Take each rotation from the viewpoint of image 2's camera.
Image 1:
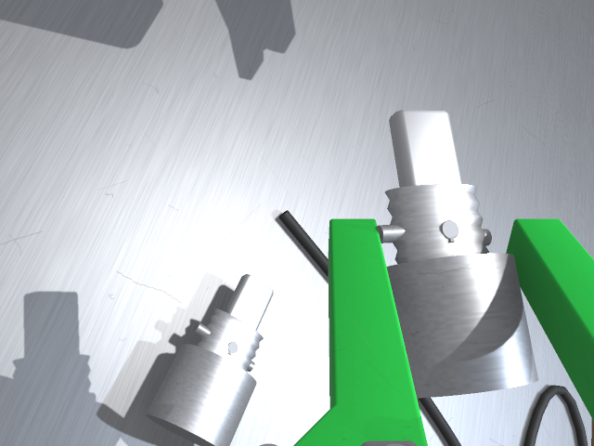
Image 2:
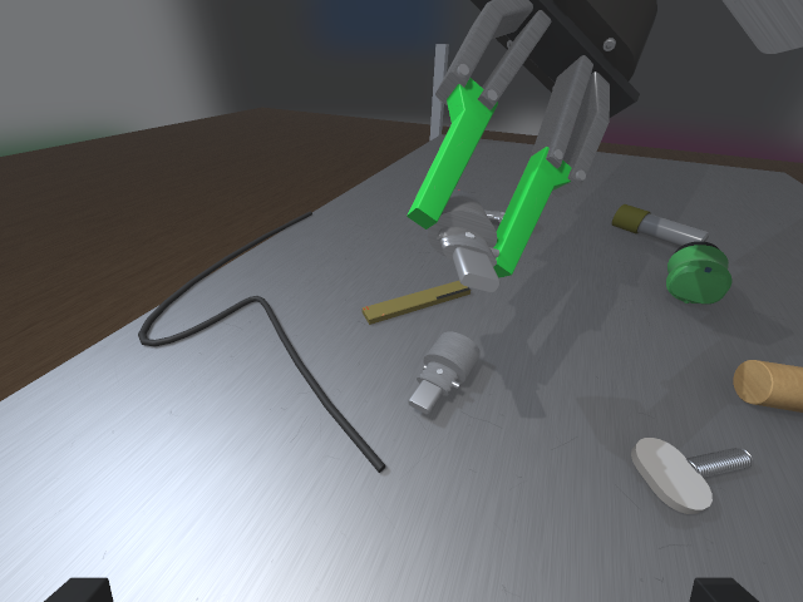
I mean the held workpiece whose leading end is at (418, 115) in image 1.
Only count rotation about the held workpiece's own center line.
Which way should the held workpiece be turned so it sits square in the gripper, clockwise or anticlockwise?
Clockwise
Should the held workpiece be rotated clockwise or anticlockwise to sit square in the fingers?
Clockwise
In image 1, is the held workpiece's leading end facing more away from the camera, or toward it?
Away
